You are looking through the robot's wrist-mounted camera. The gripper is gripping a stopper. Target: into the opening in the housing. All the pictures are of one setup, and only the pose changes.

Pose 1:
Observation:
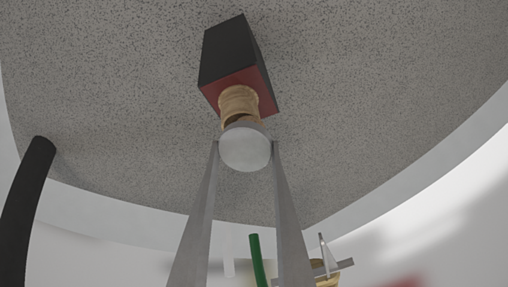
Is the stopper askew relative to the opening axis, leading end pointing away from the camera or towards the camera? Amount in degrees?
16 deg away
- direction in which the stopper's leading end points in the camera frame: [0.11, -0.56, 0.82]

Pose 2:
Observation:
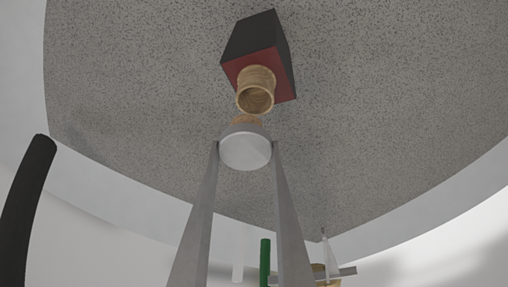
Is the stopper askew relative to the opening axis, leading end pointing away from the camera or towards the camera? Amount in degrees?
4 deg away
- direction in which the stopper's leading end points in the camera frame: [0.00, -0.68, 0.73]
